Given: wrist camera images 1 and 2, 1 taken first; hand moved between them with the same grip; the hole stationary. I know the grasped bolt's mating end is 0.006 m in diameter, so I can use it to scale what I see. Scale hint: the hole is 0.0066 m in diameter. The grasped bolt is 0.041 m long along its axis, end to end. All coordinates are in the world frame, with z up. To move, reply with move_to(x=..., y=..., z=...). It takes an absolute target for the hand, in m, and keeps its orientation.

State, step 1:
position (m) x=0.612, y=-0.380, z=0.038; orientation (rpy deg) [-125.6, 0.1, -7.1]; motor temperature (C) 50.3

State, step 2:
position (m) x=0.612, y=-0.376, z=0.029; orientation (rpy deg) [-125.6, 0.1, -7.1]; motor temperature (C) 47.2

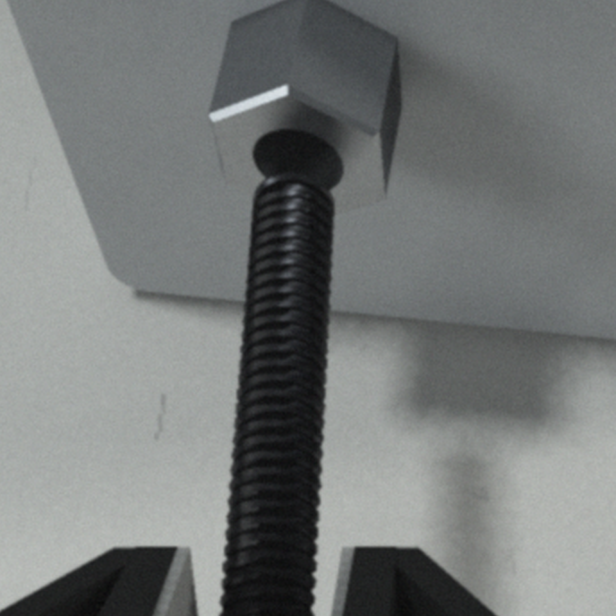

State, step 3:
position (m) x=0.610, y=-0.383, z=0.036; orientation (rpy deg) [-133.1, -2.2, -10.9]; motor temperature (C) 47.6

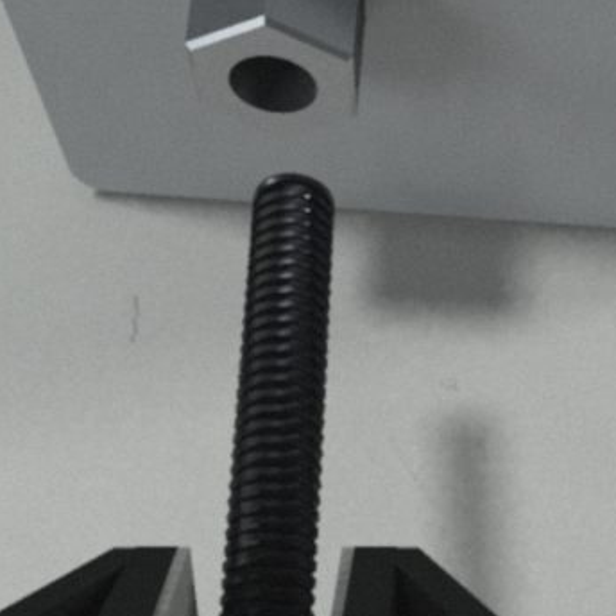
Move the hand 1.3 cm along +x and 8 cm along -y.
move_to(x=0.623, y=-0.463, z=0.036)

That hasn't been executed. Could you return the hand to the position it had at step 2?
move_to(x=0.612, y=-0.376, z=0.029)
